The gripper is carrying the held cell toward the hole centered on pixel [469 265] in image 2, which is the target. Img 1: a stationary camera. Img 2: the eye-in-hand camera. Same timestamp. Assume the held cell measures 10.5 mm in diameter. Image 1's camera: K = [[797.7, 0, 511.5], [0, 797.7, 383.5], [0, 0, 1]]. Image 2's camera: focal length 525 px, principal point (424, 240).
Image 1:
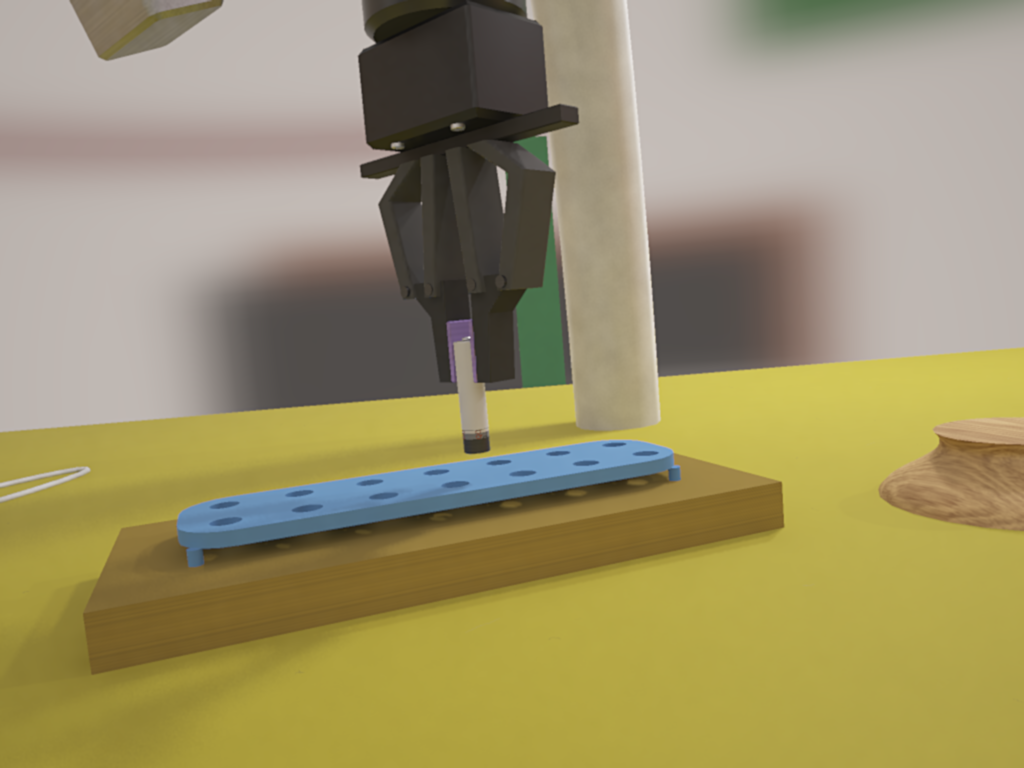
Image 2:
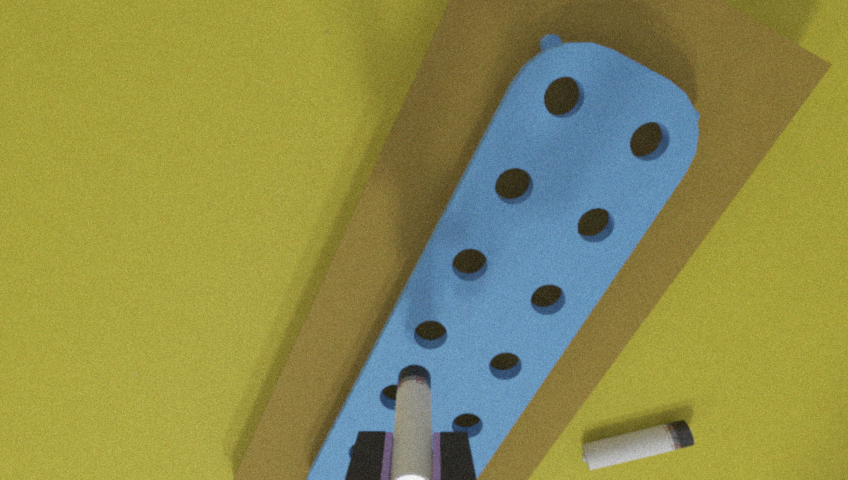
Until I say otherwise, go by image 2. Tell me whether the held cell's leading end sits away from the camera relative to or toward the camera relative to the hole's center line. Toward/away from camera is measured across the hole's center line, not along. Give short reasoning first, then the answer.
Image 2: tip at (414, 377), hole at (469, 265)
Image 1: tip at (477, 451), hole at (383, 495)
Let g be the gap along the axis, d the offset away from image 2's camera, and s the offset to the right in image 2
s ≈ -19.1 mm
In image 2 it looks 32.4 mm out along the axis: 0.42 g + 0.9 d + 0.12 s = 32.4
In image 1 it looks 12.6 mm out along the axis: 0.98 g + 0.14 d + 0.17 s = 12.6
Solving: g = 11.4 mm, d = 33.2 mm
Answer: away

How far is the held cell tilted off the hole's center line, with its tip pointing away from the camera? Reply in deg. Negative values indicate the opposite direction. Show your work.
Tip at (414, 377)
30 mm back along its center line: (412, 447)
If it were straight, that would be at (411, 447)
The difference has a component of 0.1 px away from the camera
At about 2.94 px/mm, that's 0.1 / 2.94 = 0.0 mm
Its tail end leans asin(0.0 / 30) = 0° that way
Answer: 0
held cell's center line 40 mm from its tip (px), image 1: (467, 350)
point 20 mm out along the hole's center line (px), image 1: (378, 444)
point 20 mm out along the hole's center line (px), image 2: (475, 295)
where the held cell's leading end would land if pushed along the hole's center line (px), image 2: (415, 356)
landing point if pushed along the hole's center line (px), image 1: (479, 480)

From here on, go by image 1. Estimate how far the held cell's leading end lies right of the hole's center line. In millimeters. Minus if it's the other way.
37.4

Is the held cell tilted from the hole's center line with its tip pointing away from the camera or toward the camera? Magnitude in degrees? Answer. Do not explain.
0°

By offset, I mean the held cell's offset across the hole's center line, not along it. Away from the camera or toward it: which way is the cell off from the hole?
away

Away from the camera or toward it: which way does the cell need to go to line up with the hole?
toward
